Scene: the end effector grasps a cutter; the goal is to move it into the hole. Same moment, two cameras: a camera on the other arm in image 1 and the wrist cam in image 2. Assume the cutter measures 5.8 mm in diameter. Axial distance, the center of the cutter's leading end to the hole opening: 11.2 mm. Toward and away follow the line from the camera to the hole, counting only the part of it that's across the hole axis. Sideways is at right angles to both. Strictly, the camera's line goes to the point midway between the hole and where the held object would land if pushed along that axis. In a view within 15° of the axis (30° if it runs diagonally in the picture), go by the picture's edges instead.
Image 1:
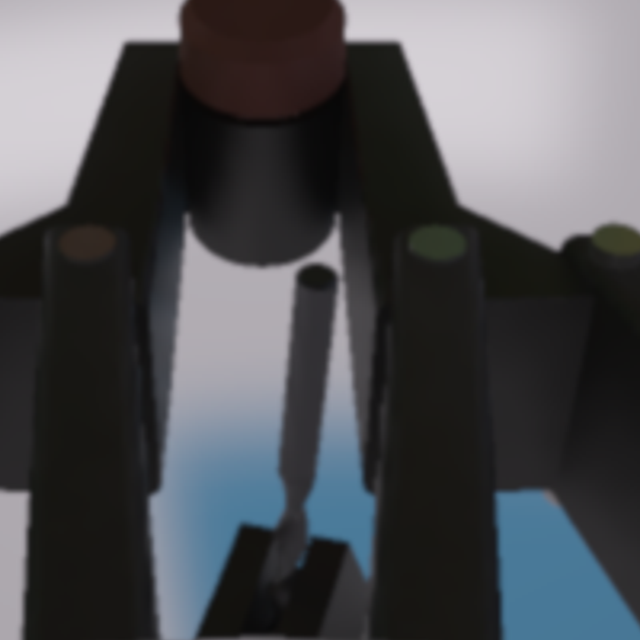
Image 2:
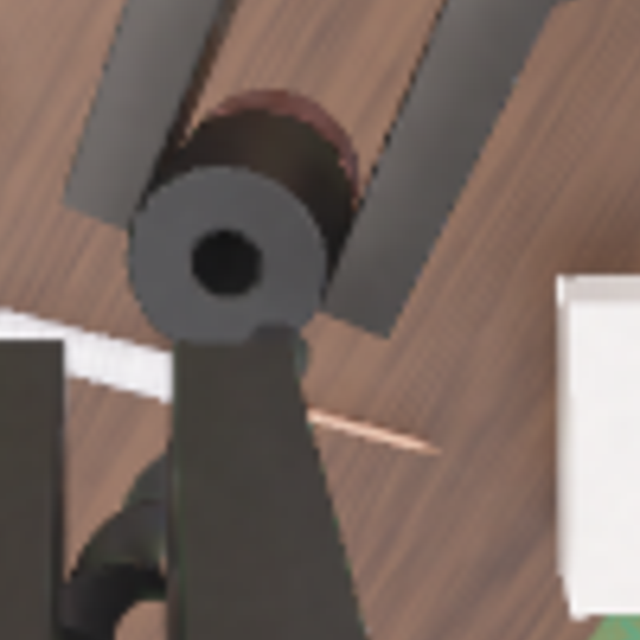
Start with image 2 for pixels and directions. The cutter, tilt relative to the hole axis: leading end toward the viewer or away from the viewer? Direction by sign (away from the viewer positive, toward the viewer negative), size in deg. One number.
+8.2
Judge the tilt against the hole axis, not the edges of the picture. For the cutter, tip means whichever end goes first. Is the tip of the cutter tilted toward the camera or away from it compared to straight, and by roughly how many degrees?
Away from the camera, 8.2°
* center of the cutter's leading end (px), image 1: x=317, y=273
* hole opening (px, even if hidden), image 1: x=262, y=217
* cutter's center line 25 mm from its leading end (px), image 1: x=303, y=412
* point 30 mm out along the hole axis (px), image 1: x=262, y=374
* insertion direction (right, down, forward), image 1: [0.00, -0.80, -0.59]
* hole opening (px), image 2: x=224, y=266
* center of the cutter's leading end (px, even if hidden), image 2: x=276, y=354
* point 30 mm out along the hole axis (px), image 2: x=164, y=387
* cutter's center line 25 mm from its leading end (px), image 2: x=232, y=419
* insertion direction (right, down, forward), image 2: [0.19, -0.35, 0.92]
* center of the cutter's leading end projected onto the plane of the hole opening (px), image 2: x=293, y=311
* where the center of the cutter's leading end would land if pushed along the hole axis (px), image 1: x=320, y=209
